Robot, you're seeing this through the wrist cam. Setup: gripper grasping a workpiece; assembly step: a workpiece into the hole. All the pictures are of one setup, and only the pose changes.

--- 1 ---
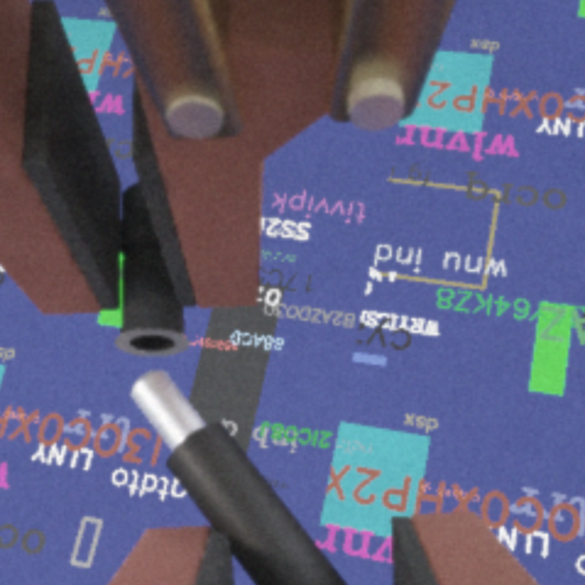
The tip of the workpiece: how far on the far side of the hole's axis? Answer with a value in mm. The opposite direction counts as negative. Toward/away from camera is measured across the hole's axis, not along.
-4

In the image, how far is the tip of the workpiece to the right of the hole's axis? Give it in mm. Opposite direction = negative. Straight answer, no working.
-1
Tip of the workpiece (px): (145, 380)
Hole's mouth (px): (152, 343)
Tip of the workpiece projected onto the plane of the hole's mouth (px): (145, 332)

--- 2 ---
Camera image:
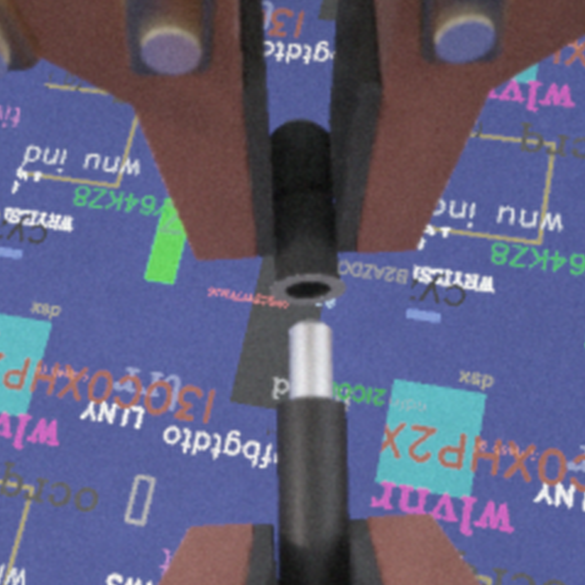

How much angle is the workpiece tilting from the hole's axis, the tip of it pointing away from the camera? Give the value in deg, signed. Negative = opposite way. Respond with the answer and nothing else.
0

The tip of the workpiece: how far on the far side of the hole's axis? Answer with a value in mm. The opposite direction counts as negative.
-1
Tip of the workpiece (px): (310, 324)
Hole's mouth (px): (308, 290)
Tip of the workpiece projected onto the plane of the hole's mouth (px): (308, 286)
